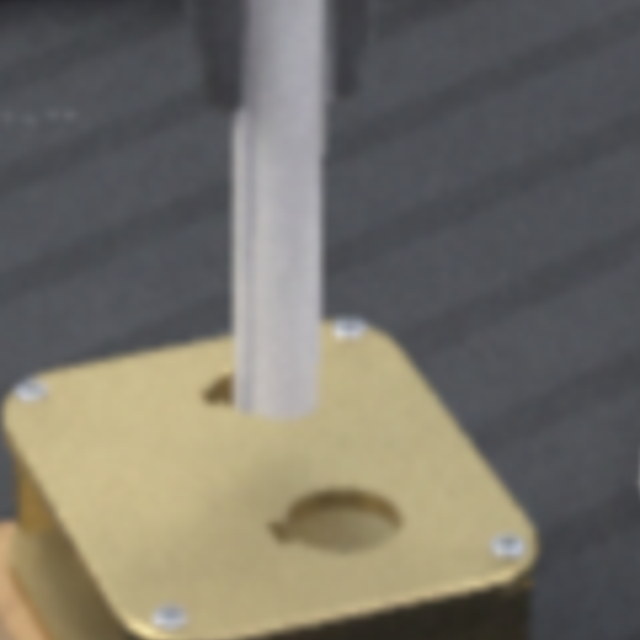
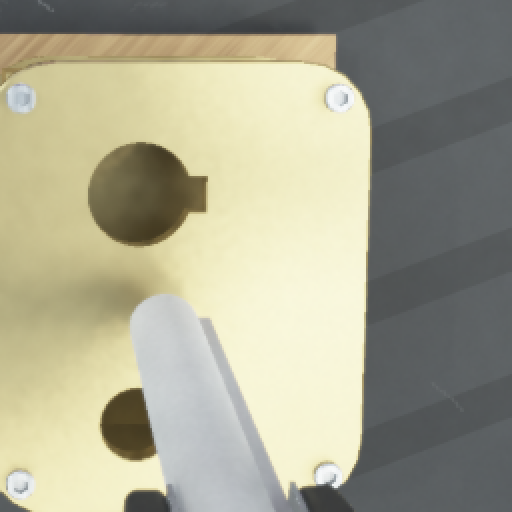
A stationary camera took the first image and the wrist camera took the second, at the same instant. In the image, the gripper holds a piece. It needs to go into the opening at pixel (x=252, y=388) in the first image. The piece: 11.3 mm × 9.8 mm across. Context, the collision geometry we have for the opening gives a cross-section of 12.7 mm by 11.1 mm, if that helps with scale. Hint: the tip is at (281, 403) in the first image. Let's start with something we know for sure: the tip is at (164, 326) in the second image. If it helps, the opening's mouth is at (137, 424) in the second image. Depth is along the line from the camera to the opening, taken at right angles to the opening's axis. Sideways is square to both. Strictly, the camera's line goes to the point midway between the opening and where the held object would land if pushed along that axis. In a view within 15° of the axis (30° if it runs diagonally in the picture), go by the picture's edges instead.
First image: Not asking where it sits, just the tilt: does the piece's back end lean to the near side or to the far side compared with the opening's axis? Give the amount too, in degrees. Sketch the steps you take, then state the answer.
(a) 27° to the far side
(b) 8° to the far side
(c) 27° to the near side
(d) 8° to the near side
If it were straight, the piece would be seen about 58° from end-on
It's seen about 66° from end-on
Its back end leans 66 - 58 = 8° to the far side, so its tip points to the near side
Answer: b

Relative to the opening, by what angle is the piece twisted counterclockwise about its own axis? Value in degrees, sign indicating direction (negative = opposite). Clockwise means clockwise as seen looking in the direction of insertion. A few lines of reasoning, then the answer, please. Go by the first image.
Across its tip, its midline runs from (242, 409) to (320, 397)
Matched to the opening, that would run from (242, 409) to (321, 398)
So it's rolled about 2° counterclockwise
Answer: 2

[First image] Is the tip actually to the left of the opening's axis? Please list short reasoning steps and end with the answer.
Tip at (281, 403), opening at (252, 388)
Gap along the axis ≈ 8.3 mm
Pushed straight in, it lands at (282, 456)
Its miss has a component of 29.3 px right
Scale that way ≈ 7.31 px/mm
Offset = 29.3 / 7.31 = 4.0 mm
Answer: no

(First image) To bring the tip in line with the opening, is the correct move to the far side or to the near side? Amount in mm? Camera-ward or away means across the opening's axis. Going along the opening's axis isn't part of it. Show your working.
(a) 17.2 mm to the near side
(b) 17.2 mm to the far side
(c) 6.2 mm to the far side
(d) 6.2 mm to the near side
The first image: tip at (281, 403), opening at (252, 388)
The second image: tip at (164, 326), opening at (137, 424)
Let g be the gap along the axis, d the offset away from the first image's camera, and s the offset to the right in the first image
s ≈ 4.0 mm
In the first image it looks -2.1 mm out along the axis: 0.85 g + 0.53 d = -2.1
In the second image it looks 9.0 mm across the axis (right is positive): -0.69 d - 0.72 s = 9.0
Solving: g = 8.3 mm, d = -17.2 mm
Answer: b
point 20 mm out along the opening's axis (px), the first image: (251, 263)
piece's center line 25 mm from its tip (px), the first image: (283, 231)
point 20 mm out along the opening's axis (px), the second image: (163, 484)
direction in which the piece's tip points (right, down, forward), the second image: [0.00, -0.22, 0.98]
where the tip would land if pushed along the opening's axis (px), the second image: (153, 310)
